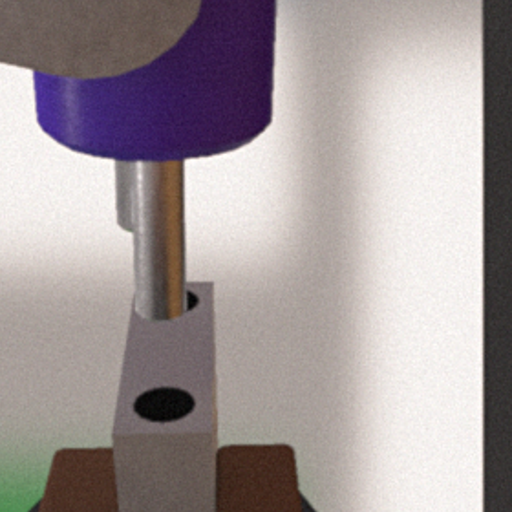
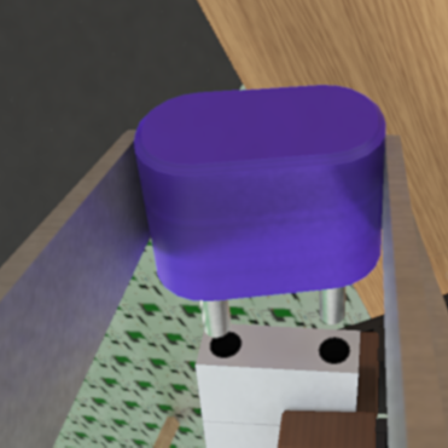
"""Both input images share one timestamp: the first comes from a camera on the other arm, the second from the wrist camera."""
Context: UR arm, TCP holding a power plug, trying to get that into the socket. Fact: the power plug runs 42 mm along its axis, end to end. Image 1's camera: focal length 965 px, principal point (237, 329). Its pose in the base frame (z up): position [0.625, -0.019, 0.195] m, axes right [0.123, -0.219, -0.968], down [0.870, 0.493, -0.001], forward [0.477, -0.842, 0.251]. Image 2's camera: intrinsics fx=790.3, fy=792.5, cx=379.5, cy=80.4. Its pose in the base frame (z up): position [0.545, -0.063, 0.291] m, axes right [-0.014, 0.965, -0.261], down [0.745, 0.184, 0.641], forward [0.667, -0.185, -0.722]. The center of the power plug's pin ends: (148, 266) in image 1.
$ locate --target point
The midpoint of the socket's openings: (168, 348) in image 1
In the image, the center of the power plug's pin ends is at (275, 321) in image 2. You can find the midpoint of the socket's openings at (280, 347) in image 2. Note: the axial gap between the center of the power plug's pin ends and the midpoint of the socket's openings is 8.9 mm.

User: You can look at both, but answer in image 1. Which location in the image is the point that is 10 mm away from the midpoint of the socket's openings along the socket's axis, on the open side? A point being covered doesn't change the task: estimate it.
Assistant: (163, 257)
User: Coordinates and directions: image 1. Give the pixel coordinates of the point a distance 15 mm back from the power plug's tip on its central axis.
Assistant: (144, 109)
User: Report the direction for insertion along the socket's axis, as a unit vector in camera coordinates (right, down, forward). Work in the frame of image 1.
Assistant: [0.01, 0.86, 0.51]
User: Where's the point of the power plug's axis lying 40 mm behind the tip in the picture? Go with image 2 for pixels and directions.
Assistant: (262, 130)
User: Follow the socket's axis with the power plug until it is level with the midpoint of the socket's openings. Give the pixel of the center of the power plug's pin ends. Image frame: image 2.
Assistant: (276, 354)
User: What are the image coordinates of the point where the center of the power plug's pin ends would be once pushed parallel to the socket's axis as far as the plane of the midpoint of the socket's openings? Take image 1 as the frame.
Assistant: (154, 346)
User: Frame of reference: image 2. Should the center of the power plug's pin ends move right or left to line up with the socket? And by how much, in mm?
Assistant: right, 0.6 mm
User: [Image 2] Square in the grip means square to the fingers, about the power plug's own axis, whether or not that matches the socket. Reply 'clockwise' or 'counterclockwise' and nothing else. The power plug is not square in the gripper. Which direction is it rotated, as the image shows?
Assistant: counterclockwise
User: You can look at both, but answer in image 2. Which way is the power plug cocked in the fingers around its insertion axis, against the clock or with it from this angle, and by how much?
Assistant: Against the clock, 8.4°
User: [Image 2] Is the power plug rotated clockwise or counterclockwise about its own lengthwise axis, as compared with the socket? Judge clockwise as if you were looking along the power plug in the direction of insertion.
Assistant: counterclockwise
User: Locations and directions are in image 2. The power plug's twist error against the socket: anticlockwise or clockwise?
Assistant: The twist error is anticlockwise.
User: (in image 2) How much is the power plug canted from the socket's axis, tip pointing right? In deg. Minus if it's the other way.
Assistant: 1.3
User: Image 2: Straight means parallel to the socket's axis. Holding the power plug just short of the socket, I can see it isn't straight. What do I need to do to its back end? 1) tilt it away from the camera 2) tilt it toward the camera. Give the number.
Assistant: 2
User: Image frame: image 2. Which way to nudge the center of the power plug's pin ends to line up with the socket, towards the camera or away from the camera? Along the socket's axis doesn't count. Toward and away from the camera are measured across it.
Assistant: away
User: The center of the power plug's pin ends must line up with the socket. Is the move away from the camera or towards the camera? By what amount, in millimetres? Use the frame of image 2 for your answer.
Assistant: away, 1.4 mm
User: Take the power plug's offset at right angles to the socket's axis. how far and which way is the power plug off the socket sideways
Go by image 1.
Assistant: 1.5 mm left
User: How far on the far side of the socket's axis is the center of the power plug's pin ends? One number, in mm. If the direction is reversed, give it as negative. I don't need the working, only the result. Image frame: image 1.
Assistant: 0.5
